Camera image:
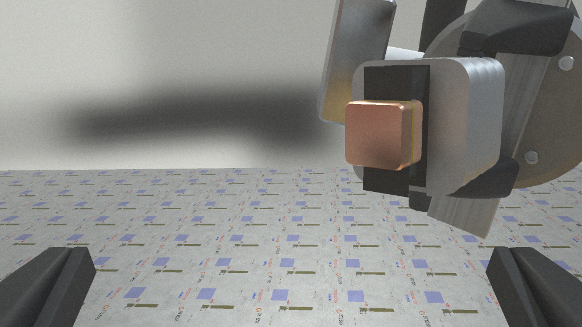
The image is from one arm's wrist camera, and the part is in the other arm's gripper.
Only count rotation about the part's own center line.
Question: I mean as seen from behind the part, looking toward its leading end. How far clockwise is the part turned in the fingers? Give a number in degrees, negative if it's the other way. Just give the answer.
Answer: 14
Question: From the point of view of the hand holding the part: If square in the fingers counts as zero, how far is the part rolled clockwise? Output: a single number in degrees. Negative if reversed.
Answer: 14
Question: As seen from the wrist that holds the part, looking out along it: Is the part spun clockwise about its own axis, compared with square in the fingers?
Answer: Yes
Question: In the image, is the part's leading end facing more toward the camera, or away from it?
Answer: Toward
